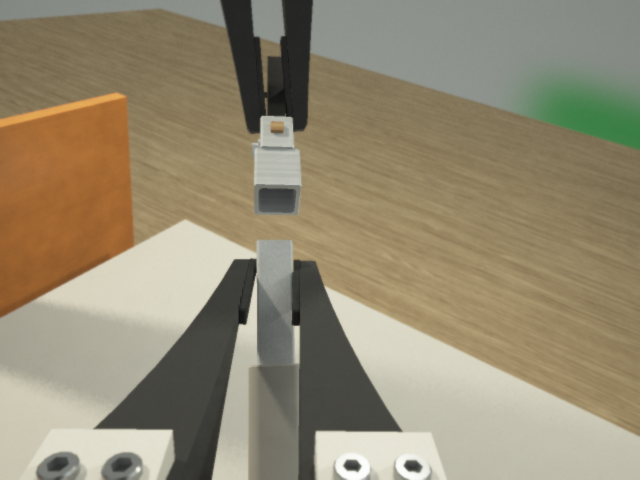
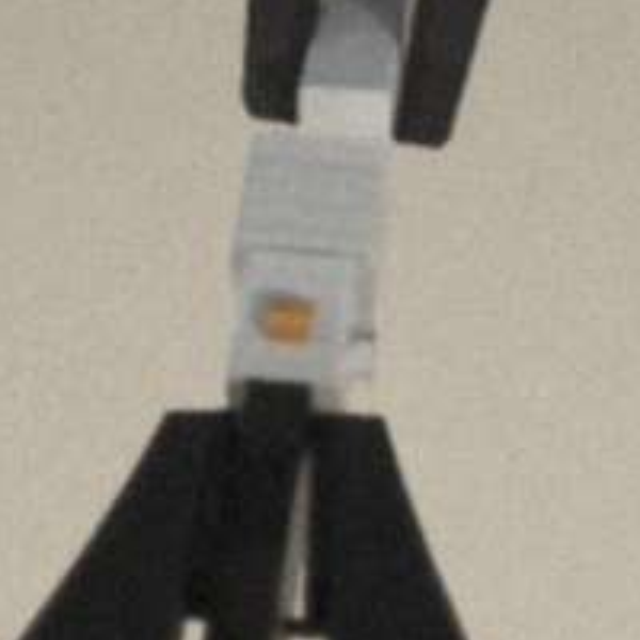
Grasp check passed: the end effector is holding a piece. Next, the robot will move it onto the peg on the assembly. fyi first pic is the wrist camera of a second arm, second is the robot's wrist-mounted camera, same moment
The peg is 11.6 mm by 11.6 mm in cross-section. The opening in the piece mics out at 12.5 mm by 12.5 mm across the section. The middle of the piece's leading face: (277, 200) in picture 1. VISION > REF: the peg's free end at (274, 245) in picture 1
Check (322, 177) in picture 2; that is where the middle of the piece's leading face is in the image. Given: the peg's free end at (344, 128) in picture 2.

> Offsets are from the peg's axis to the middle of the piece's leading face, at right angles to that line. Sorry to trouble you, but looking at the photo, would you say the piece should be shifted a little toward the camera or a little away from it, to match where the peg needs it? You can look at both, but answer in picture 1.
away

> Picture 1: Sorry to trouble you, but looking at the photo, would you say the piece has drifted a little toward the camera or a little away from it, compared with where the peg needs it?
toward

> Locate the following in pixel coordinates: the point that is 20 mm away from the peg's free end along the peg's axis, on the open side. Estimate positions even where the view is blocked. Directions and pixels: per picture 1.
(273, 190)

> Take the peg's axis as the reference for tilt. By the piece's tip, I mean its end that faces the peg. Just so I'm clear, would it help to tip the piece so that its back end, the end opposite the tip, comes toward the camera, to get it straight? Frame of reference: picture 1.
Yes

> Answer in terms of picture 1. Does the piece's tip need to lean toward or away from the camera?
It needs to lean away from the camera.

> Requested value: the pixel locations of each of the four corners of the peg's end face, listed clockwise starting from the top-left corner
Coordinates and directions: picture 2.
(299, 85), (392, 92), (388, 171), (298, 163)

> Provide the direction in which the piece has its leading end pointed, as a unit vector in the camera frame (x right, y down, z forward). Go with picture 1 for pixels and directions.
[0.06, 0.80, -0.59]

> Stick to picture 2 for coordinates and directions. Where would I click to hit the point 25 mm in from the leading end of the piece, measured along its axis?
(293, 356)

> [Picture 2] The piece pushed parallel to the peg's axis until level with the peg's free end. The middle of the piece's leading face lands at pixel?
(335, 110)

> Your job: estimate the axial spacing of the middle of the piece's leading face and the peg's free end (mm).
15.1

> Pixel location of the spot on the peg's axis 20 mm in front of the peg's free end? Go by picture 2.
(327, 219)

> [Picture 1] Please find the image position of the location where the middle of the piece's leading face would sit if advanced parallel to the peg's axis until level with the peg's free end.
(277, 243)

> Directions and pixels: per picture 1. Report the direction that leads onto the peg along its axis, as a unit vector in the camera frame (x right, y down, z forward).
[0.04, 0.95, -0.31]

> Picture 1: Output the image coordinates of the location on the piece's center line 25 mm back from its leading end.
(276, 149)

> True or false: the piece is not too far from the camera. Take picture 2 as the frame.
True

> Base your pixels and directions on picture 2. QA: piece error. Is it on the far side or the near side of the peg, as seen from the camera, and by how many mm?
Near side, 2.3 mm

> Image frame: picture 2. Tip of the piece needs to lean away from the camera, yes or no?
Yes

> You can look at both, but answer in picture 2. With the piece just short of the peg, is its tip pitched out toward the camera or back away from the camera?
Out toward the camera
